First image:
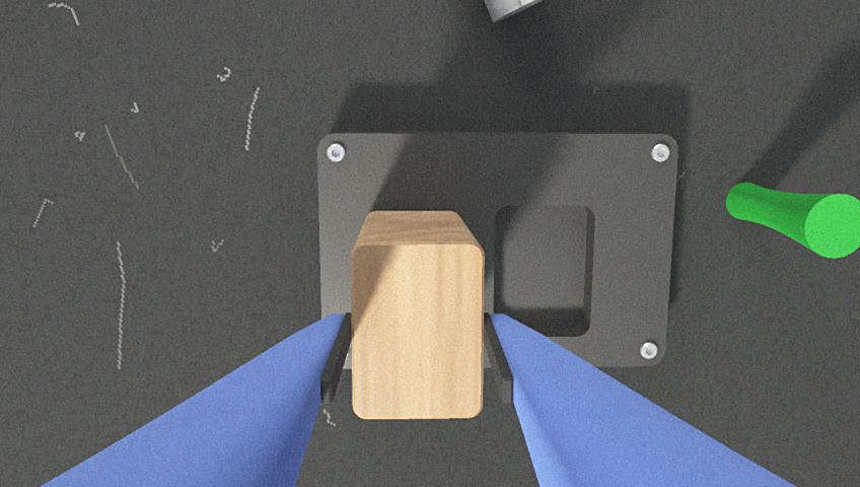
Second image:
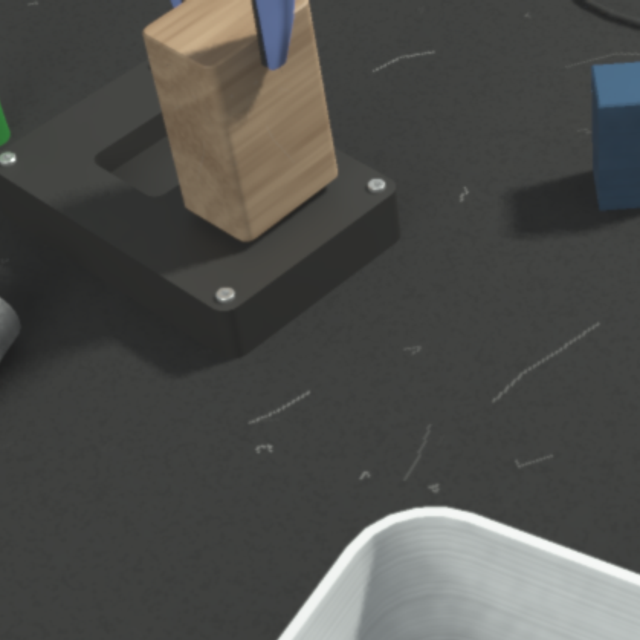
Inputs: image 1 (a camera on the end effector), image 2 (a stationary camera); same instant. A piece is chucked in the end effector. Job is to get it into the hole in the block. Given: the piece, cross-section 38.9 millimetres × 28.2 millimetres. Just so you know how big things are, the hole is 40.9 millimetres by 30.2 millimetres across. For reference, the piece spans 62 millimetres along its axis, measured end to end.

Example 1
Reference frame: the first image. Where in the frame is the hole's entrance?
(543, 272)
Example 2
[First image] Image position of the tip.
(413, 275)
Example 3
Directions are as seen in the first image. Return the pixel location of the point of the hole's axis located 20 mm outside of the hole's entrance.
(557, 288)
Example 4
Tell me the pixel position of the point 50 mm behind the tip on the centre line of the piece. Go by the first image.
(416, 317)
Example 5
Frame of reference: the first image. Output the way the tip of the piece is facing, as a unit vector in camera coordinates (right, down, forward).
[-0.03, -0.14, 0.99]
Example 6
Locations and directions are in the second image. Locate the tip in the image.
(262, 189)
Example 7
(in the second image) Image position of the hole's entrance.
(172, 145)
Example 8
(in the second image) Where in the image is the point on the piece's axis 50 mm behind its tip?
(233, 52)
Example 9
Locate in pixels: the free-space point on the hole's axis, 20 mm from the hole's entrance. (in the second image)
(161, 92)
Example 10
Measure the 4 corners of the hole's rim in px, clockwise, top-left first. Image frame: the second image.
(88, 159), (188, 94), (255, 132), (155, 200)
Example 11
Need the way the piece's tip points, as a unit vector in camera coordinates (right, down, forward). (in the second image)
[0.05, 0.67, 0.74]
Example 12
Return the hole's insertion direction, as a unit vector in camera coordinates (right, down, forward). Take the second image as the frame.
[0.02, 0.69, 0.72]
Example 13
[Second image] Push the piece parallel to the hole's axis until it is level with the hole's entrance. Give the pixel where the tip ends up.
(263, 199)
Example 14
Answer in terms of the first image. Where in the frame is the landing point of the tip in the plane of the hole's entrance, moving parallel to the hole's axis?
(413, 273)
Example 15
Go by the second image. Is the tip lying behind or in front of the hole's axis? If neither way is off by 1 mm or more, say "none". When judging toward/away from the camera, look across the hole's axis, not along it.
In front
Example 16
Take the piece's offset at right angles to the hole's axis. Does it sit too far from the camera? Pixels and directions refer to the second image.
No.
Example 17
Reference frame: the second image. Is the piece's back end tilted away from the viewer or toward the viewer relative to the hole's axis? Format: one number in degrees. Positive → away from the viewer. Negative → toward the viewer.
-1
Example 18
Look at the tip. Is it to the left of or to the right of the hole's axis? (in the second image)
Right
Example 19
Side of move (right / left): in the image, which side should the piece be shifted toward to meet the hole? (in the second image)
Left
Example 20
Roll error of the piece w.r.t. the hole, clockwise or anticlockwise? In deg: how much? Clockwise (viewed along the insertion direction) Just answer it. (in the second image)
0°
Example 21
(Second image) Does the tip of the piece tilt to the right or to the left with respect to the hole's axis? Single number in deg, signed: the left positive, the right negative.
-2
